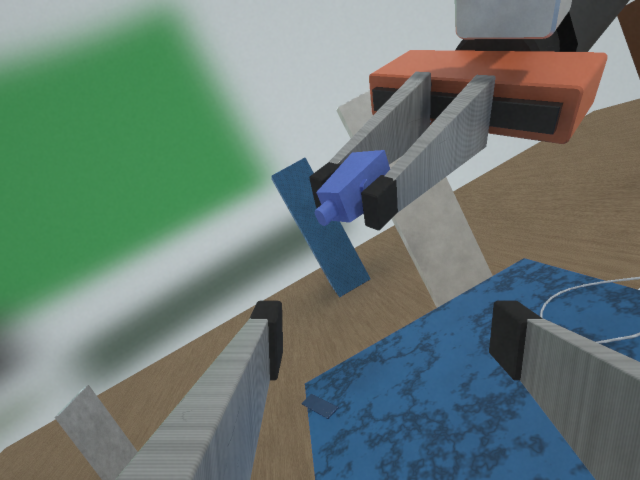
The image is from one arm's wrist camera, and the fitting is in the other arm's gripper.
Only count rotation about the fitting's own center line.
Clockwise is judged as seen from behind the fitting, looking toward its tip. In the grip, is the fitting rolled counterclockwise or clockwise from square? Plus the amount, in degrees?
clockwise, 14.9 deg
